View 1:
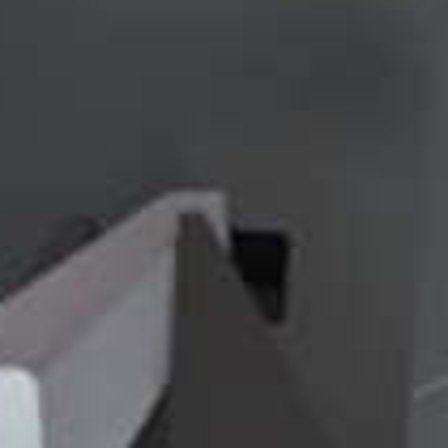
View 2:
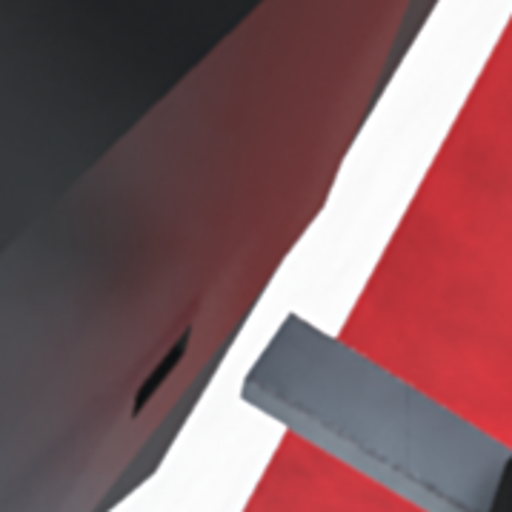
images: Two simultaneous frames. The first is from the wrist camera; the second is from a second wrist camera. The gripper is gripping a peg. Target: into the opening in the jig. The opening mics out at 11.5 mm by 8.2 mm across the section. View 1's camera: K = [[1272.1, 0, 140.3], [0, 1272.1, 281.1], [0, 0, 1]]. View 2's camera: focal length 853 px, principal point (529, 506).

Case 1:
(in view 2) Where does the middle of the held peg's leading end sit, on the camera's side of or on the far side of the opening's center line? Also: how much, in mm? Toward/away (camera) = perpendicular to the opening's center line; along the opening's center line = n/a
3.0 mm to the camera's side
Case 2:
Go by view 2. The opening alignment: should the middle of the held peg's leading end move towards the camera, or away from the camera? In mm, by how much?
3.0 mm away
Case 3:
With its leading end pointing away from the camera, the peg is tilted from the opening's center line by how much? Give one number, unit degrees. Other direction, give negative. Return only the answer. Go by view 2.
1
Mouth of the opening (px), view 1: (254, 277)
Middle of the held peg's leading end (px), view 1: (195, 238)
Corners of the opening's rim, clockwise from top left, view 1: (222, 227), (290, 231), (285, 326), (218, 322)
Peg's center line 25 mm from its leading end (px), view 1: (162, 274)
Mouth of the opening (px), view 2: (162, 371)
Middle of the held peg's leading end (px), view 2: (264, 354)
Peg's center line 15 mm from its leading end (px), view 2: (376, 423)
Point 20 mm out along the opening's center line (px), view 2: (312, 462)
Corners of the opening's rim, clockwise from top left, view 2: (193, 320), (185, 353), (131, 422), (135, 391)
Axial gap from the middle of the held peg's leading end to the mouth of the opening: 8.9 mm
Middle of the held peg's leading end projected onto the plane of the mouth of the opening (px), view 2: (195, 310)
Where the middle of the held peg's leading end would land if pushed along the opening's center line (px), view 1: (202, 228)
